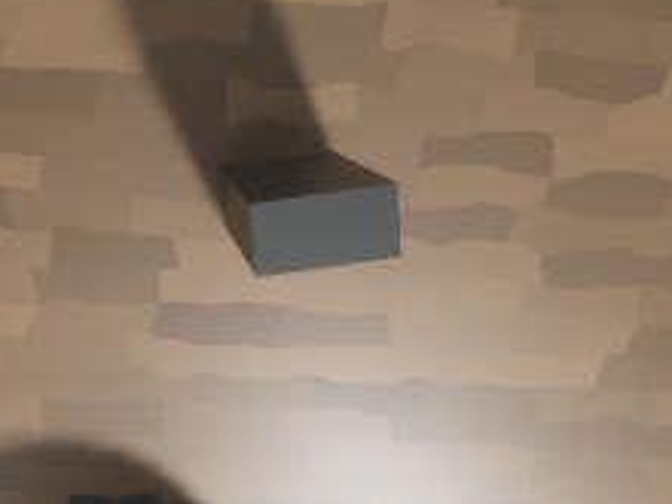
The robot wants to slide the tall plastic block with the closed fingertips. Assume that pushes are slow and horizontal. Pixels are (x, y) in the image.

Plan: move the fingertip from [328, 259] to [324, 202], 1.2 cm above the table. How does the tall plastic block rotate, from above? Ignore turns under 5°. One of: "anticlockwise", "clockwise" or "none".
anticlockwise
